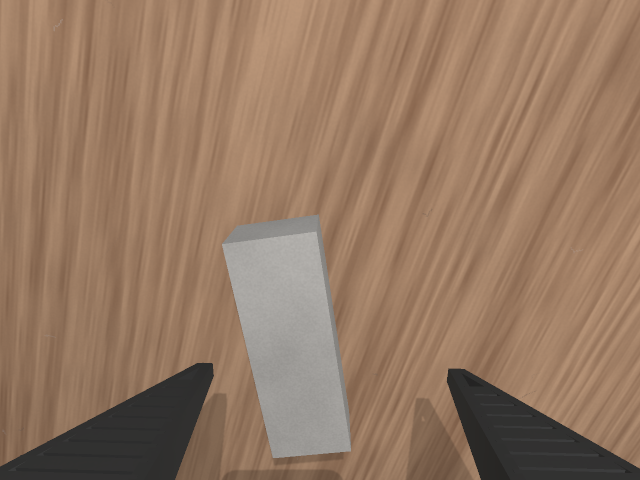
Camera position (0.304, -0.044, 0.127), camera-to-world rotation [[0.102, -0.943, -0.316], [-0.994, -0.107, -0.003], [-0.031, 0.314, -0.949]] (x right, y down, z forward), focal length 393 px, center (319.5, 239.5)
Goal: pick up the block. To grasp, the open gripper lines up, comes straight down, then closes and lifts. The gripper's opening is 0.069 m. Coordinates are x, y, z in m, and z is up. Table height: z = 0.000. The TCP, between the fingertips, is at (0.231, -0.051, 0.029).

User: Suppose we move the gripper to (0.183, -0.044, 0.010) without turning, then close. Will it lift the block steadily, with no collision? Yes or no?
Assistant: No
